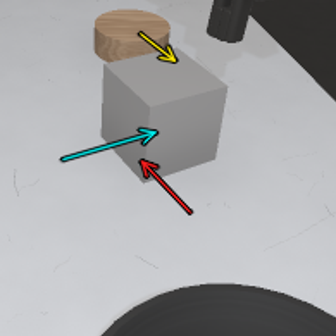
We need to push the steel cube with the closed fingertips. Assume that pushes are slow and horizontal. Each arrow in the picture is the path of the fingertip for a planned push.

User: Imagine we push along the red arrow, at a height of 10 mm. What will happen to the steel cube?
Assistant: It slides, and turns clockwise by about 30° (seen from above).
